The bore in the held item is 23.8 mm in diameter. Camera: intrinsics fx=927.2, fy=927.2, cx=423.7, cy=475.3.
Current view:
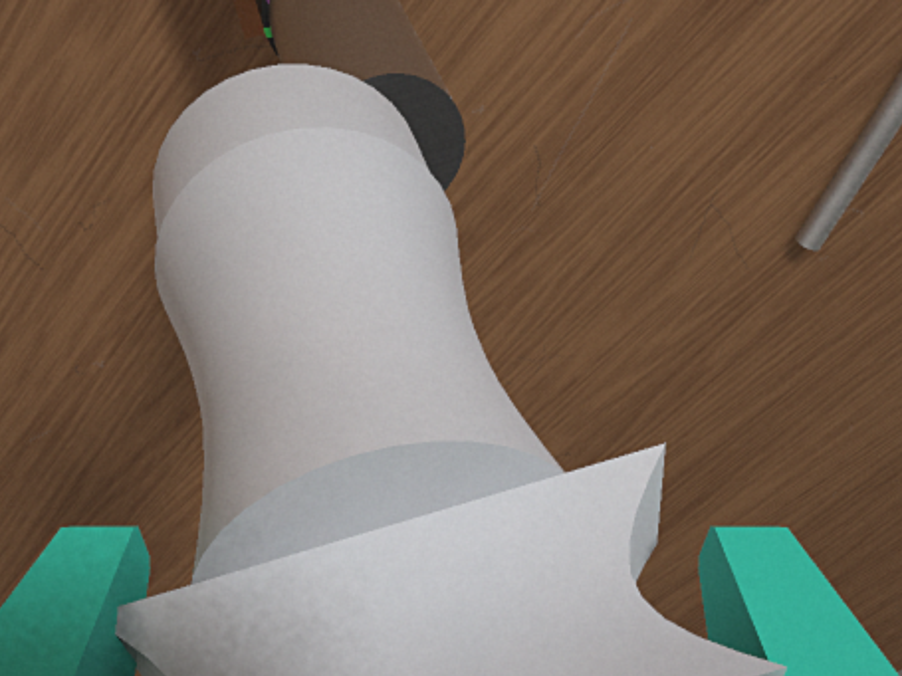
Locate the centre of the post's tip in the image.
(389, 151)
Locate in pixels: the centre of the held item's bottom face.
(291, 194)
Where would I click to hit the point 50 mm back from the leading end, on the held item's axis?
(370, 486)
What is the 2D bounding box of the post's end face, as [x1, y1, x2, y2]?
[312, 73, 465, 219]
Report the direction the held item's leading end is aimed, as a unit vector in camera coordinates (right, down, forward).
[-0.24, -0.76, 0.61]
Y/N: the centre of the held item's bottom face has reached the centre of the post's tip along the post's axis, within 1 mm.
no
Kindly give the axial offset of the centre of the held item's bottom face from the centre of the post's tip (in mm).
17 mm
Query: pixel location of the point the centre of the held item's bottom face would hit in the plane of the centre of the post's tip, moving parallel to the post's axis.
(274, 129)
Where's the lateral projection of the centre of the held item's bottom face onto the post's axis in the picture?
(416, 213)
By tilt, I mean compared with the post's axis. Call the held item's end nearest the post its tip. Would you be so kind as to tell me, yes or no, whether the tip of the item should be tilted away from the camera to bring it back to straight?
Yes
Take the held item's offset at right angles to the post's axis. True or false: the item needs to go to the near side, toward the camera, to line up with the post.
False
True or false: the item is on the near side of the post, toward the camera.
True
